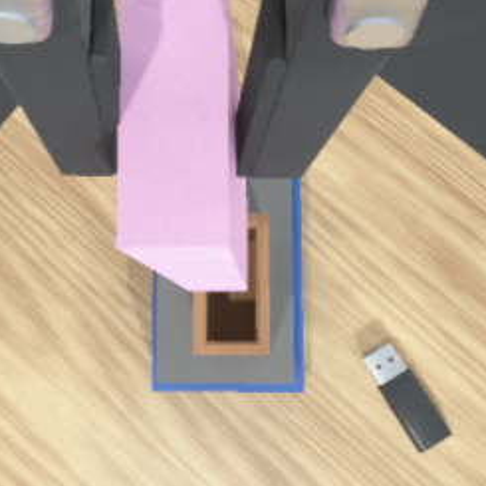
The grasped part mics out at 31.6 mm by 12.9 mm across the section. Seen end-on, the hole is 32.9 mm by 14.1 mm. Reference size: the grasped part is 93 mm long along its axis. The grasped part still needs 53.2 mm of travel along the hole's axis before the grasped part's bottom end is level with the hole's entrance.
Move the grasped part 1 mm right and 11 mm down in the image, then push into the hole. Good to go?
Yes. It's already straight, so go ahead.
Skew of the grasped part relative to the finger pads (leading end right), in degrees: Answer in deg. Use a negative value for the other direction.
7
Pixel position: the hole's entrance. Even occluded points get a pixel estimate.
(231, 283)
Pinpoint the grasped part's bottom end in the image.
(218, 220)
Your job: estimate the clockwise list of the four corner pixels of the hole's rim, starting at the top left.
(206, 226), (255, 226), (256, 341), (206, 341)
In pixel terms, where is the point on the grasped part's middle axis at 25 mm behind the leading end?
(210, 203)
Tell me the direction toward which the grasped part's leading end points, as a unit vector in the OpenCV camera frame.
[0.10, 0.15, 0.98]
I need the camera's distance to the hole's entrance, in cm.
24.1 cm
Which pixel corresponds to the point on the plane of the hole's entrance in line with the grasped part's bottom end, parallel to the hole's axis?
(228, 246)
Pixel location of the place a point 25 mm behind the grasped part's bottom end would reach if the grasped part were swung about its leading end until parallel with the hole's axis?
(210, 202)
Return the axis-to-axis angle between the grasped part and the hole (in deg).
0
